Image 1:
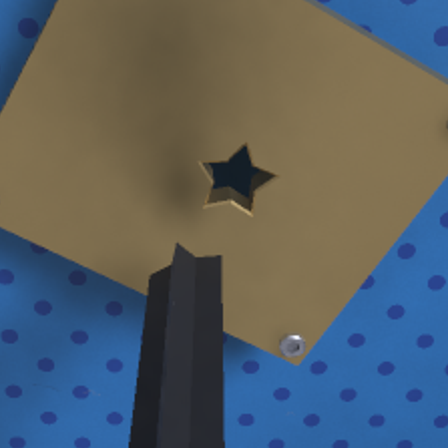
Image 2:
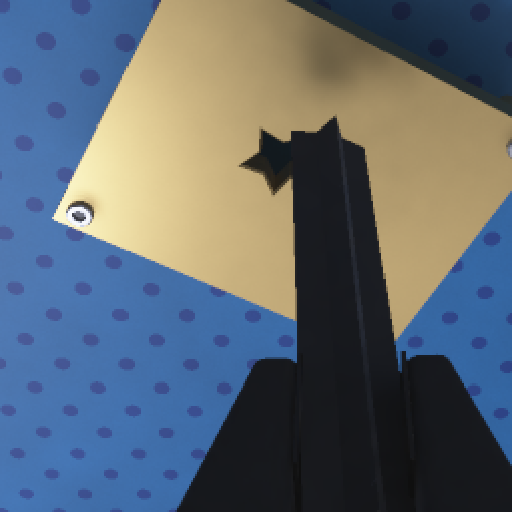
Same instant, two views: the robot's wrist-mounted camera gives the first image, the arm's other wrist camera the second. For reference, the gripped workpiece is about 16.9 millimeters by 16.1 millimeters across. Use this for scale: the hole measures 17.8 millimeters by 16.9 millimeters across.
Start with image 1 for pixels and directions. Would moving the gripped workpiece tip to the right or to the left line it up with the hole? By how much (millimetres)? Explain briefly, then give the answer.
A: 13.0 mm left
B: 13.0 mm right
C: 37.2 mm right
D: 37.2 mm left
Tip at (189, 275), hole at (236, 181)
Gap along the axis ≈ 18.6 mm
Pushed straight in, it lands at (186, 235)
Its miss has a component of 54.9 px to the left
Scale that way ≈ 4.23 px/mm
Offset = 54.9 / 4.23 = 13.0 mm
So: B
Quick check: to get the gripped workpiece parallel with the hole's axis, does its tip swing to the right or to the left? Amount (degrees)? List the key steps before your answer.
Tip at (189, 275)
50 mm back along its center line: (182, 414)
If it were straight, that would be at (198, 423)
The difference has a component of 14.3 px to the left
At about 5.65 px/mm, that's 14.3 / 5.65 = 2.5 mm
Its back end leans asin(2.5 / 50) = 3° that way, so its tip points to the right
So: 3° left
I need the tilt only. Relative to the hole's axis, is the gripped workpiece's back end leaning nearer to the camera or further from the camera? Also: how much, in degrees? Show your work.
If it were straight, the gripped workpiece would be seen about 32° from end-on
It's seen about 29° from end-on
Its back end leans 32 - 29 = 3° nearer to the camera, so its tip points further from the camera
So: 3° nearer
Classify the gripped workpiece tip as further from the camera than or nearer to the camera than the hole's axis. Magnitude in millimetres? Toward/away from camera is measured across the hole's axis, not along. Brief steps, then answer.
Image 1: tip at (189, 275), hole at (236, 181)
Image 2: tip at (324, 149), hole at (279, 161)
Let g be the gap along the axis, d the offset away from image 1's camera, and s the offset to the right in image 1
s ≈ -13.0 mm
In image 1 it looks 18.9 mm out along the axis: 0.44 g + 0.89 d + 0.06 s = 18.9
In image 2 it looks -3.6 mm out along the axis: 0.52 g - 0.83 d + 0.21 s = -3.6
Solving: g = 18.8 mm, d = 12.8 mm
So: 12.8 mm further
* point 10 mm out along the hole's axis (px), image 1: (239, 201)
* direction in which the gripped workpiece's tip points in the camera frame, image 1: [0.04, -0.47, 0.88]
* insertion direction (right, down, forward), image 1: [-0.02, -0.50, 0.86]
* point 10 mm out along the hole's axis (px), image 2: (277, 183)
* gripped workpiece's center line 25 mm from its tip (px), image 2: (330, 216)
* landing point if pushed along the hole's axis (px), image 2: (325, 109)
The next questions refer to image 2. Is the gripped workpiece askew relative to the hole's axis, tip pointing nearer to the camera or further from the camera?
nearer
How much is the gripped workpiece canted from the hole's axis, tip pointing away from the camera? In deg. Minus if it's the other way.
-2
